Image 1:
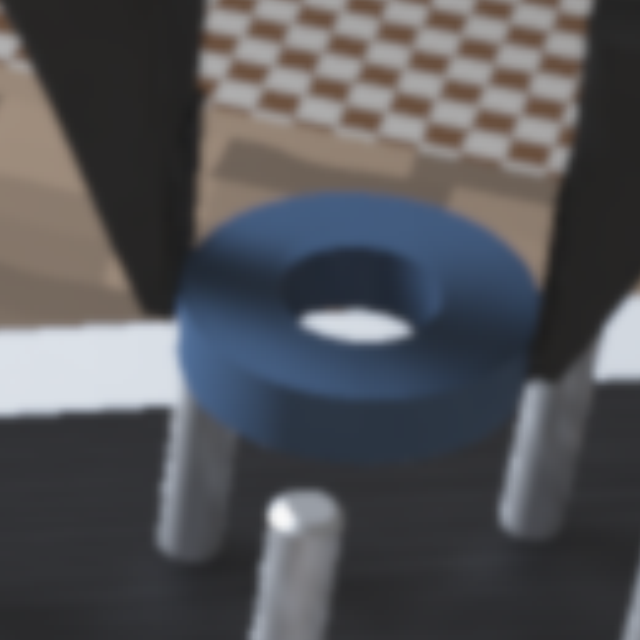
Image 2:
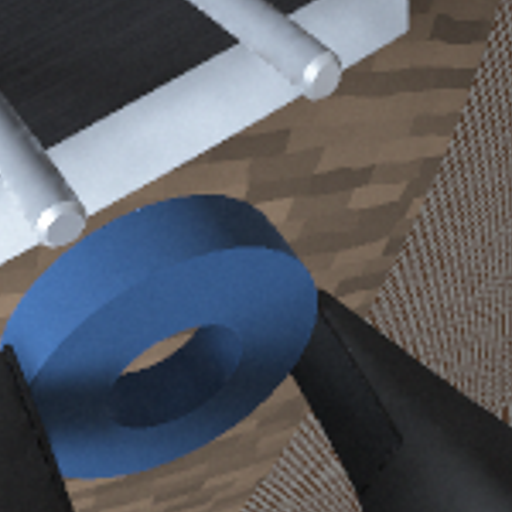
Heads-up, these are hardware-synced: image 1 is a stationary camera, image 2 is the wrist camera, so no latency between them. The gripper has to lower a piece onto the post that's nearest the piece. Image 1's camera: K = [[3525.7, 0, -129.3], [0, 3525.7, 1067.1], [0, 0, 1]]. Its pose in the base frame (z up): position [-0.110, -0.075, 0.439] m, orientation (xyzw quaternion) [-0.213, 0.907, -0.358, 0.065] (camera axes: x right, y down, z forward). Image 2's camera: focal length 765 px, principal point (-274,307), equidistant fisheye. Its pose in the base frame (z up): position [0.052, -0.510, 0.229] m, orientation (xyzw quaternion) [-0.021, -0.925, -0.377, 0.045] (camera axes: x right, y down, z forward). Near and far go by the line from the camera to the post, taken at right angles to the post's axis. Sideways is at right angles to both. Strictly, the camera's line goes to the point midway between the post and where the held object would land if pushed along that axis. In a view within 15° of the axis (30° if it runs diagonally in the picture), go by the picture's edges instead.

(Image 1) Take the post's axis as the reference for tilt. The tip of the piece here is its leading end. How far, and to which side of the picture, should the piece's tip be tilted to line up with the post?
2° to the left
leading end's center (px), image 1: (352,358)
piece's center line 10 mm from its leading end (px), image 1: (360,292)
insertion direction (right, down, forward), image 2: [-0.10, -0.70, 0.71]
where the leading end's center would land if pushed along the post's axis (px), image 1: (328,503)
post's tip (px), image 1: (309,507)
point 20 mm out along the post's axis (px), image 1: (328,384)
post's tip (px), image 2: (65,229)
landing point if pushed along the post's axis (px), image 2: (79,218)
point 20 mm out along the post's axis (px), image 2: (119,318)
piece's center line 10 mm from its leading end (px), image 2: (176,379)
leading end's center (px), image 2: (146,324)

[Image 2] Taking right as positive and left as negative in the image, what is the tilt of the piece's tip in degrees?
2°

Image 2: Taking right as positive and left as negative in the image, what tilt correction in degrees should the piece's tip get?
-2°
